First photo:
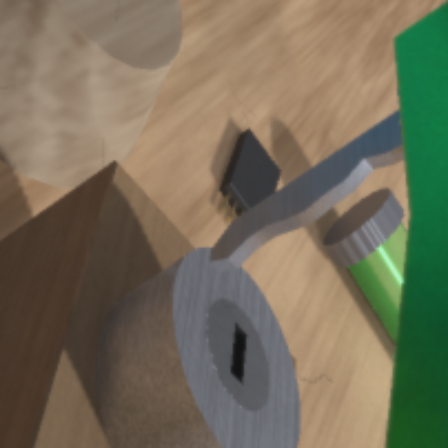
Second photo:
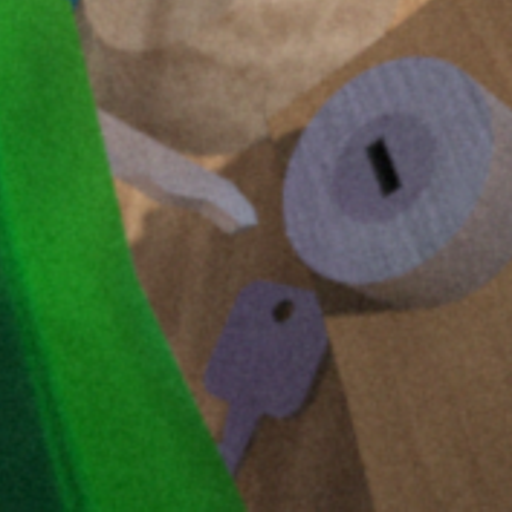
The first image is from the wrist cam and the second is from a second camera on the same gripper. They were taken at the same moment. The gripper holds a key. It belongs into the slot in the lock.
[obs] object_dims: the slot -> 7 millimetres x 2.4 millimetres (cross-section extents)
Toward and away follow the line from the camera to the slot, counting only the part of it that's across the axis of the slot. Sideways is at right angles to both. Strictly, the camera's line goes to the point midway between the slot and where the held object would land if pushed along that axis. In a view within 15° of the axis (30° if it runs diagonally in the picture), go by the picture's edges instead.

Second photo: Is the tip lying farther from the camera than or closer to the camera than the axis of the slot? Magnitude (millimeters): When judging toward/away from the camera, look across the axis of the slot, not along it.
Farther, 6.1 mm
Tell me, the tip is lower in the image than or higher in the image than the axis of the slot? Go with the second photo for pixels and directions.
Lower
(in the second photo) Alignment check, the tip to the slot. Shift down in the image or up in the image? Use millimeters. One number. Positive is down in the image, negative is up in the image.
-11.4
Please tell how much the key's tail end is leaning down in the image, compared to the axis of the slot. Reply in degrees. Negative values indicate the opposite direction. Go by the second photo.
0
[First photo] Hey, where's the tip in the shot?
x=215, y=260
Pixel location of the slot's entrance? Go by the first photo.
x=238, y=353
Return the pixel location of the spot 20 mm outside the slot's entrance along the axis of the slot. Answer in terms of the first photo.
x=366, y=270
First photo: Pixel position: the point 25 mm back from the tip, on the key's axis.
x=379, y=150
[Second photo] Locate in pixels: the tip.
x=248, y=220
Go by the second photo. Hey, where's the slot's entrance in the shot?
x=383, y=167
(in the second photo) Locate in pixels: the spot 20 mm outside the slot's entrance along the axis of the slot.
x=271, y=96
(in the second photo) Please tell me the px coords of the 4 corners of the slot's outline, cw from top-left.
x=364, y=148, x=382, y=135, x=402, y=186, x=383, y=199
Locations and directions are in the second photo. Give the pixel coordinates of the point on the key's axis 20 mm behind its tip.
x=117, y=151
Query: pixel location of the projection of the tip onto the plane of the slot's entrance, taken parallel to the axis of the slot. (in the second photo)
x=286, y=239
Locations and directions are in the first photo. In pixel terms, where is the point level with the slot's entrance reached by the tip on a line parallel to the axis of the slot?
x=171, y=289
